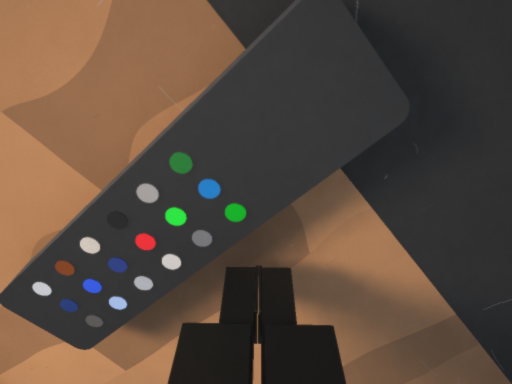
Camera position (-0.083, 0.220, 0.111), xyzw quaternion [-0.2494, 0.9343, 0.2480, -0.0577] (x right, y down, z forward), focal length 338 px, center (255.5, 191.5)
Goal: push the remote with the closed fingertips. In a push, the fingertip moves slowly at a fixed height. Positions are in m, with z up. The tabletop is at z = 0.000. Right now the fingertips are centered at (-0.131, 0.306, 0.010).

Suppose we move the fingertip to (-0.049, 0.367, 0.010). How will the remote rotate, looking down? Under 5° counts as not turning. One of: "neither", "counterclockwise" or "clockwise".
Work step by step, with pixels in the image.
The push goes from (258, 281) to (19, 300).
In the image, it goes mostly left.
The center of mass is at (173, 209).
The push's line passes below the center of mass.
Pushing left, below the center of mass, turns it clockwise.
Answer: clockwise
